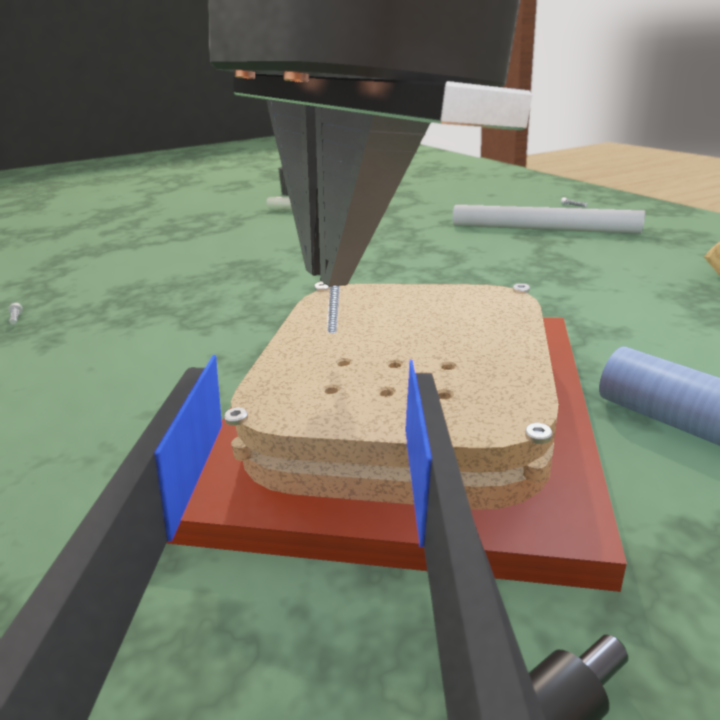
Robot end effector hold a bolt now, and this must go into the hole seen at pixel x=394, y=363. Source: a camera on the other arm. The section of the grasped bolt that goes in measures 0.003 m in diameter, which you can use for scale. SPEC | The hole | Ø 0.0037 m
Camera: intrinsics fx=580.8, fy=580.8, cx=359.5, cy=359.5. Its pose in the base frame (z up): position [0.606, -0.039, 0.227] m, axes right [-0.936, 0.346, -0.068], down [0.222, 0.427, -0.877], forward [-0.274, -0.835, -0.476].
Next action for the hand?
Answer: Tilt the bolt's back end 8.9° left and 3.8° closer to the camera, pivoting on its bottom. Shift the bolt 16.9 mm right and 7.8 mm closer to the camera. Then guide it straight in.
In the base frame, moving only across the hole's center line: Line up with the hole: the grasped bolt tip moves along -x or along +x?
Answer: -x
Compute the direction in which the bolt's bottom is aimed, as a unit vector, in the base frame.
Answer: [0.17, 0.01, -0.99]
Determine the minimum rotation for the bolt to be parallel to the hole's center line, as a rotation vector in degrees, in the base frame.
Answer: [-1, 10, 0]
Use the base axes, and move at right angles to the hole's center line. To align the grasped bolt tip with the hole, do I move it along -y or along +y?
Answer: +y
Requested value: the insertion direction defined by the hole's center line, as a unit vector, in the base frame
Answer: [0.00, 0.00, -1.00]
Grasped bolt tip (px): (331, 331)
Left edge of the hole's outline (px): (388, 364)
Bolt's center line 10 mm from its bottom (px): (334, 298)
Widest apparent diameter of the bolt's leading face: 11 px
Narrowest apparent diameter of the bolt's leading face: 4 px
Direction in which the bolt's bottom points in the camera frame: [-0.08, 0.91, 0.41]
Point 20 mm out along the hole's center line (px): (391, 296)
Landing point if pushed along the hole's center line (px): (334, 355)
